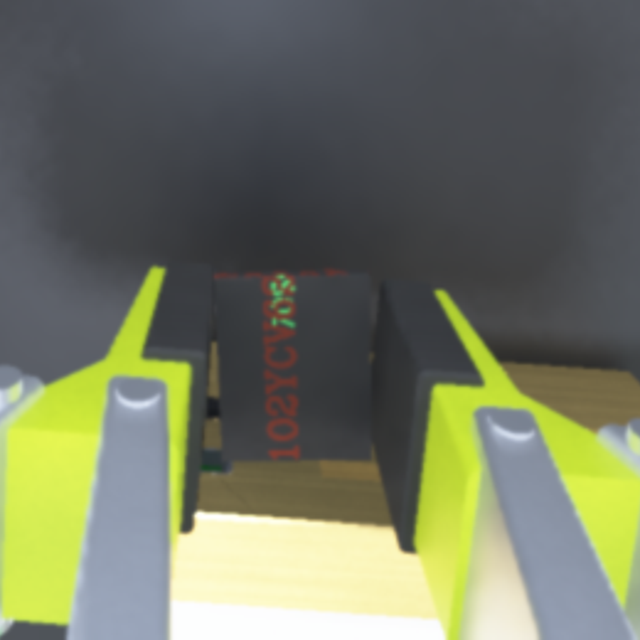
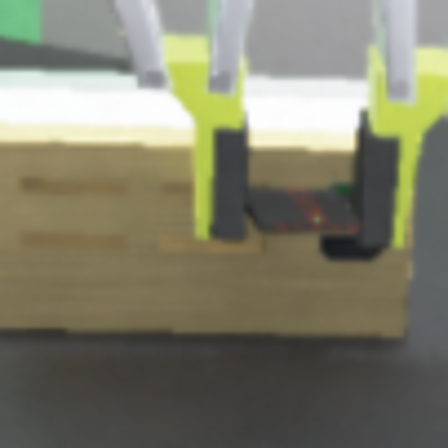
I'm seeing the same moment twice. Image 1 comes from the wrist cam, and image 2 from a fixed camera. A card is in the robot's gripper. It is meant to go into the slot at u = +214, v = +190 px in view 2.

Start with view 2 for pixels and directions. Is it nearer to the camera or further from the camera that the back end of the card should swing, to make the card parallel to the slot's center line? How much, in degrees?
1° further
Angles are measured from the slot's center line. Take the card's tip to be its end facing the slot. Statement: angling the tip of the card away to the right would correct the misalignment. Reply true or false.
true
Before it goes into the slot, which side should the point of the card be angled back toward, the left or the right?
It should be angled back toward the right.
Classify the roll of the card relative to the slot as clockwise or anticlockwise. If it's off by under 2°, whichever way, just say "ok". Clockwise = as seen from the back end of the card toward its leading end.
ok
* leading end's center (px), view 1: (296, 457)
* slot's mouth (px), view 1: (398, 474)
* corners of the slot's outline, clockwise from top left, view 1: (319, 460), (472, 471), (480, 488), (322, 476)
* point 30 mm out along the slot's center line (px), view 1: (418, 301)
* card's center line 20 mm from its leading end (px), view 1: (293, 344)
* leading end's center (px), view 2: (286, 191)
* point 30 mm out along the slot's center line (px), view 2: (219, 229)
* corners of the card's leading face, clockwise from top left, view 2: (237, 186), (335, 188), (334, 196), (236, 195)
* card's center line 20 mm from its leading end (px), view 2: (300, 214)
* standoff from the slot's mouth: 2 mm
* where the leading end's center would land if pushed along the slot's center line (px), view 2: (285, 188)
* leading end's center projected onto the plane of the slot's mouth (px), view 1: (294, 470)
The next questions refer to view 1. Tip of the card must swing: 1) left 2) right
1
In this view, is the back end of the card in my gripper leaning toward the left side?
Yes
